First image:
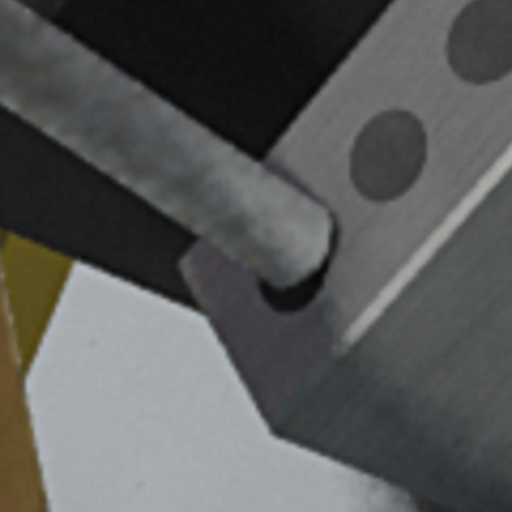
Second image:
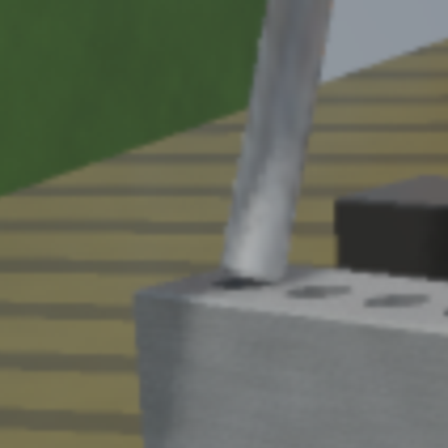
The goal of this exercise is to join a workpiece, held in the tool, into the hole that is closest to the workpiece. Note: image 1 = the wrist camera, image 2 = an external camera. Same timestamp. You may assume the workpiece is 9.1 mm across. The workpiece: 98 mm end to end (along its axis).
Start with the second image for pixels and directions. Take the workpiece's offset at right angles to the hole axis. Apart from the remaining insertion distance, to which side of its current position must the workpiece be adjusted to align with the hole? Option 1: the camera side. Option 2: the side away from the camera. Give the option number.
2

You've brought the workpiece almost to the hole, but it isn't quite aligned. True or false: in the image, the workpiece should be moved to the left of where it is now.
True

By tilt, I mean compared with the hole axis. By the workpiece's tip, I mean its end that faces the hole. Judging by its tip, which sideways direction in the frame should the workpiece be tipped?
Right

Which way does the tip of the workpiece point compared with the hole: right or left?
Left

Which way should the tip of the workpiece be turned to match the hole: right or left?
Right

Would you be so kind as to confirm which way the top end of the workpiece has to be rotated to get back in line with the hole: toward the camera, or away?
Toward
